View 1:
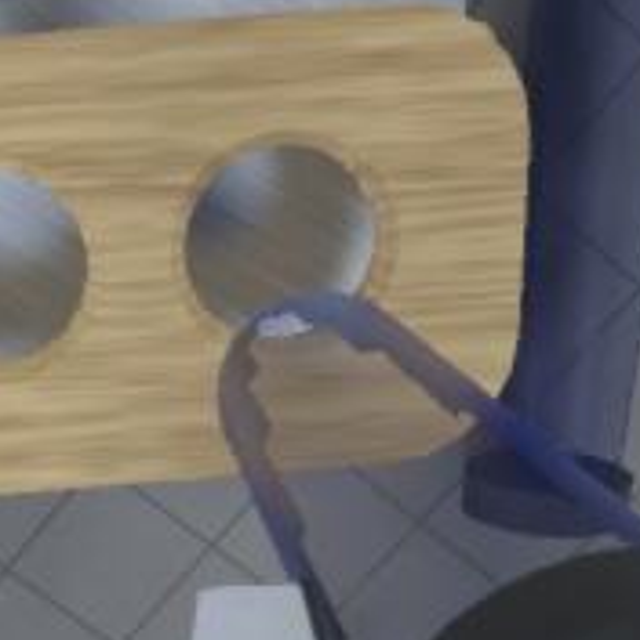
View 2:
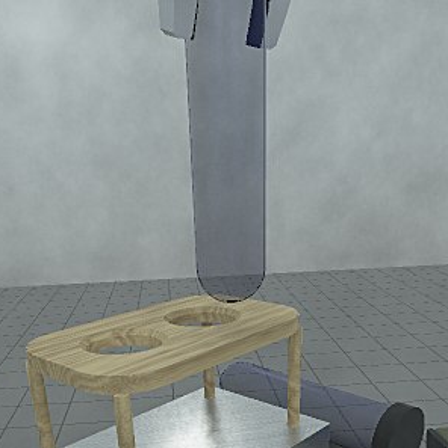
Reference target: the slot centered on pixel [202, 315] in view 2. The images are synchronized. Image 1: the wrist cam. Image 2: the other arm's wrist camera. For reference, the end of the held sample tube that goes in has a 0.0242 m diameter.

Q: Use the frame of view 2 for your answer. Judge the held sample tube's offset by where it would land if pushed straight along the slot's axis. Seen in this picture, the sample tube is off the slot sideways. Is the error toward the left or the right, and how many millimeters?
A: Toward the right, 11 mm
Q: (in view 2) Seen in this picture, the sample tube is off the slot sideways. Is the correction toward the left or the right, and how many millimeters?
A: Toward the left, 11 mm
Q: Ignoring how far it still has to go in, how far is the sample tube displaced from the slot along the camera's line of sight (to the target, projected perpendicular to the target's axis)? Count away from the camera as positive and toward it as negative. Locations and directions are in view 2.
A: -9 mm
